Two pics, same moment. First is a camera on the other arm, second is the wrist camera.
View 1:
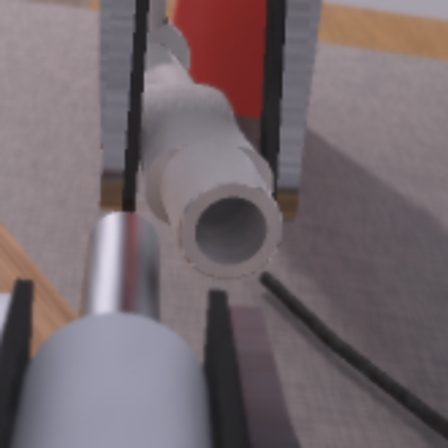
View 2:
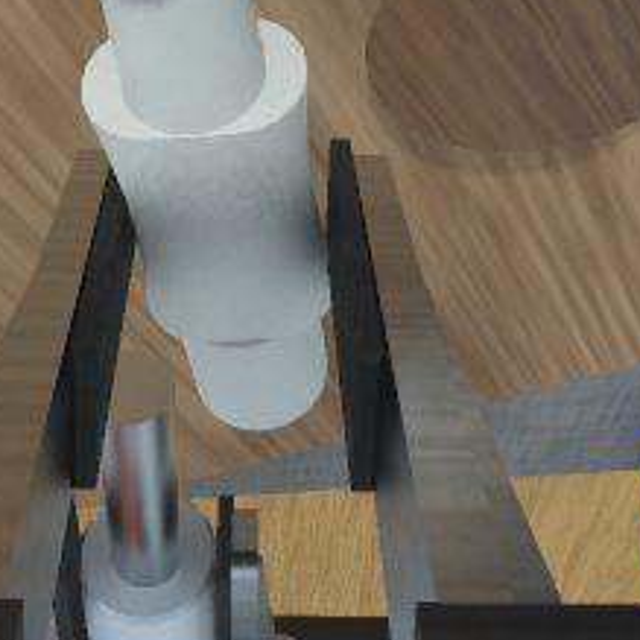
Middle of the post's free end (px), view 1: [123, 245]
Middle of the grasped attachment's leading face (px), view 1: [231, 231]
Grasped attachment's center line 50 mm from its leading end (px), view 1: [169, 105]
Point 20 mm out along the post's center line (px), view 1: [126, 189]
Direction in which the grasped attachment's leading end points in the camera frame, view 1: [0.14, 0.33, -0.93]
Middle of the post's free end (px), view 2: [132, 386]
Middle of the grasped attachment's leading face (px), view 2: [261, 370]
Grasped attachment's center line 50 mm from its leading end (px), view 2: [178, 8]
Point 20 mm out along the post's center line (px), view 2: [122, 266]
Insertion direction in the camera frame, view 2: [-0.05, 0.68, 0.73]
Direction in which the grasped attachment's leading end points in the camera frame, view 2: [0.08, 0.66, 0.75]
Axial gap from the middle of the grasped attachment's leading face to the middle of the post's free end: 4.6 mm
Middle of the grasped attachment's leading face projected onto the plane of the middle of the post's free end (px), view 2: [261, 395]
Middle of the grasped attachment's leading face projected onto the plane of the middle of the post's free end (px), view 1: [233, 245]
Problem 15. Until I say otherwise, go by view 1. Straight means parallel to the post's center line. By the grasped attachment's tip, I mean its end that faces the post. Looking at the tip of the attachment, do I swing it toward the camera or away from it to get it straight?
Toward
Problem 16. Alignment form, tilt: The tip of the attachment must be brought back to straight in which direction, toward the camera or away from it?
The tip must be brought back 2° toward the camera.
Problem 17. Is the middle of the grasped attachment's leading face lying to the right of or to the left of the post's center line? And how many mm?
Right, 12.0 mm
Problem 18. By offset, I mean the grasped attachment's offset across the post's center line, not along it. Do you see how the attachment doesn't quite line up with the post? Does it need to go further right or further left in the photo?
It needs to go further left.
